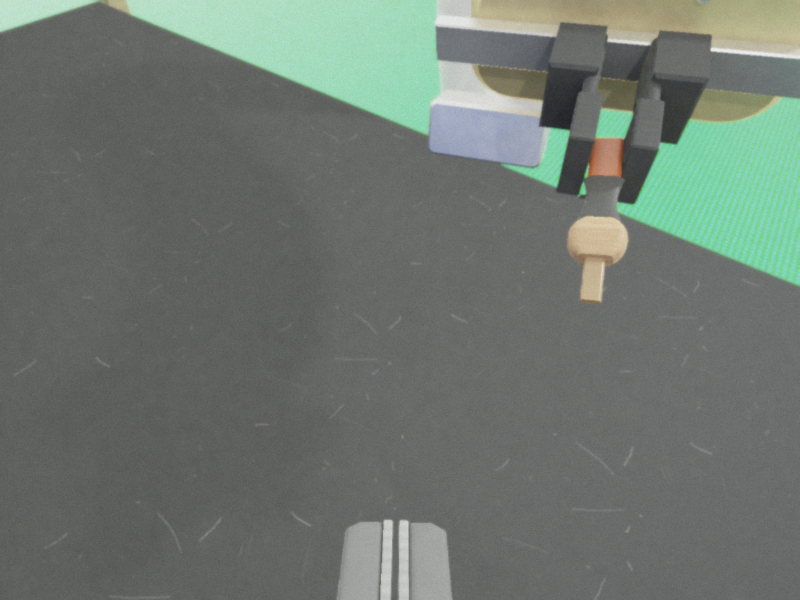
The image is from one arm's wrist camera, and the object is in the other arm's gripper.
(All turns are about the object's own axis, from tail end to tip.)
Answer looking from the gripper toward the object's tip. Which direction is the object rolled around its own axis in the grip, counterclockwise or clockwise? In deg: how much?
Clockwise, 8.4°

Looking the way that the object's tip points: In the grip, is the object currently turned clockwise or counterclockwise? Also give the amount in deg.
Clockwise, 8.4°
